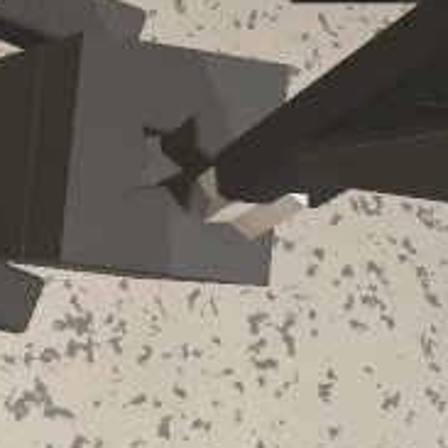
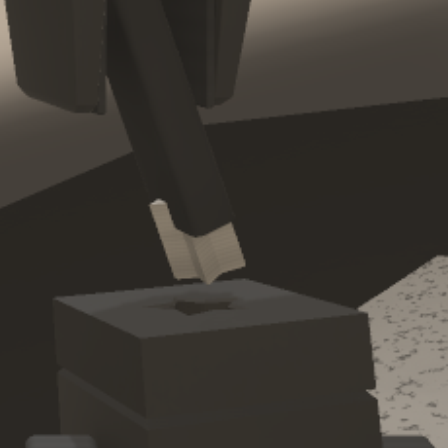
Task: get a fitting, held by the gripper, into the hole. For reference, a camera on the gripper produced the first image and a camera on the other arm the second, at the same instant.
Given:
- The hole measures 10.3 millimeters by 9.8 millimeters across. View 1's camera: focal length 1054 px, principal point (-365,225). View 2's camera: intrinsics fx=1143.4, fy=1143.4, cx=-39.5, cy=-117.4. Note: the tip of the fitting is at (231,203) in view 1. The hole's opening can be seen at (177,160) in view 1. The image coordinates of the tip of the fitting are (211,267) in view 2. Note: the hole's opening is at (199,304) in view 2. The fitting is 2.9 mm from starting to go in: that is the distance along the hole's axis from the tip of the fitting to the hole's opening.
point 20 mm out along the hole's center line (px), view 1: (331,144)
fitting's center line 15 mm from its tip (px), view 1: (326,141)
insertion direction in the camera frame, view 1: [-0.18, 0.01, 0.98]
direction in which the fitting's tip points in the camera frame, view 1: [-0.06, 0.36, 0.93]
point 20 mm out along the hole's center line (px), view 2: (183,114)
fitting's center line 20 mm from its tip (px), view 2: (154,101)
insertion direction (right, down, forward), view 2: [0.05, 0.98, -0.19]
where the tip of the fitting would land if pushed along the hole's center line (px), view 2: (214,294)
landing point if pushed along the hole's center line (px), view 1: (212,203)
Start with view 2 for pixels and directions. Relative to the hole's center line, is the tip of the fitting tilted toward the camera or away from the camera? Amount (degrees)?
away, 17 degrees
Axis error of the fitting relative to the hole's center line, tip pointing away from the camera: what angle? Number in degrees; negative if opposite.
17
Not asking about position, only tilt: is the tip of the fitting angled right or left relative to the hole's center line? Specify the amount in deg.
right, 14 degrees
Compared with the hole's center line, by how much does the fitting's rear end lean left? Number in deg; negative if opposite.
14
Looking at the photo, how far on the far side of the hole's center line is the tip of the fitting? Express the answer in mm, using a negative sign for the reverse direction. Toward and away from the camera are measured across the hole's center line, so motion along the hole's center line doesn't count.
6.0
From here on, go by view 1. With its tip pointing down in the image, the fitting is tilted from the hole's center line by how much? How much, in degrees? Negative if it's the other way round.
21
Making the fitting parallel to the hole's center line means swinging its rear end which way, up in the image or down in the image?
down
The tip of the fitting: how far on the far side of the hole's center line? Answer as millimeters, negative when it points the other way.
3.8
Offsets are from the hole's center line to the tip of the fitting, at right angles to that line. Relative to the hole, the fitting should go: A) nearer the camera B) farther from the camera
A
